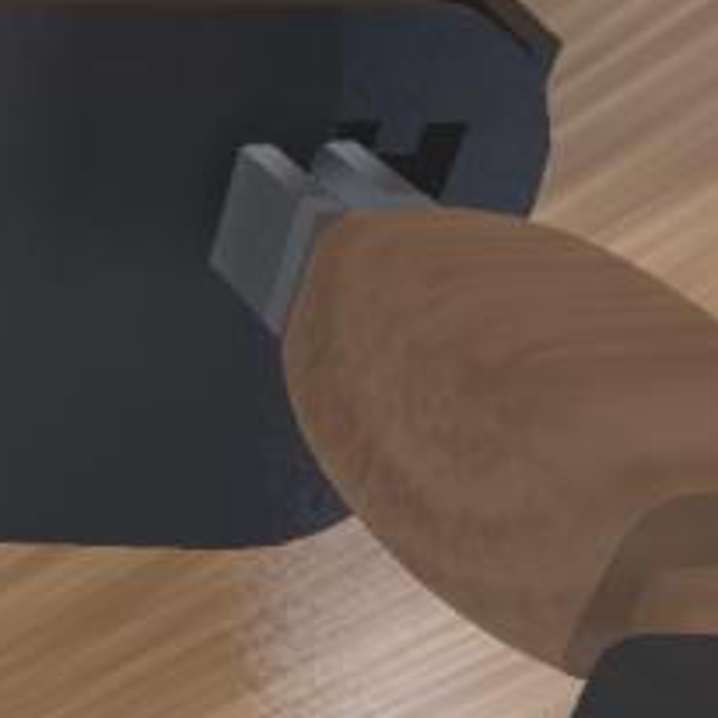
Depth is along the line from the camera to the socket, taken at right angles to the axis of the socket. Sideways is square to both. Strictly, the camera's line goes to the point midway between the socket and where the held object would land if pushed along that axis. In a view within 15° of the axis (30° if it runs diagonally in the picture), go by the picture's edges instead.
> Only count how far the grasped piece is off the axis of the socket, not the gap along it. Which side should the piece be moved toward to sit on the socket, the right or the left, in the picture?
right
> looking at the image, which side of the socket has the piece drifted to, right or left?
left
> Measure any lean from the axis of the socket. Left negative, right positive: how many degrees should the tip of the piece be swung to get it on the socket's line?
9°
